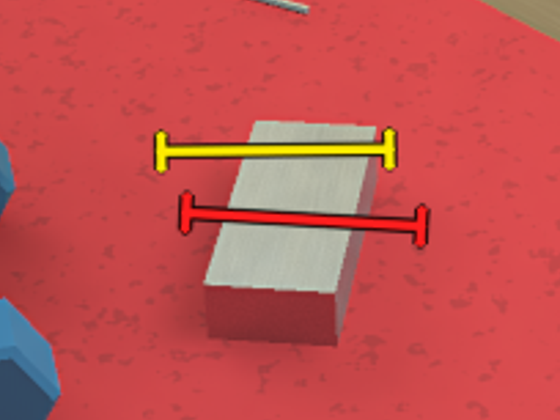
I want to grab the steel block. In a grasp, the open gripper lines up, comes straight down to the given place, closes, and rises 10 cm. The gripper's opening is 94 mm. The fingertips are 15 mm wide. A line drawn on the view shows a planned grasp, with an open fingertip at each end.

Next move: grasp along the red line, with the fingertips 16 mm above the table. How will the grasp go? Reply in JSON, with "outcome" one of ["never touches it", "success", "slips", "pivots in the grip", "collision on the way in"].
{"outcome": "success"}
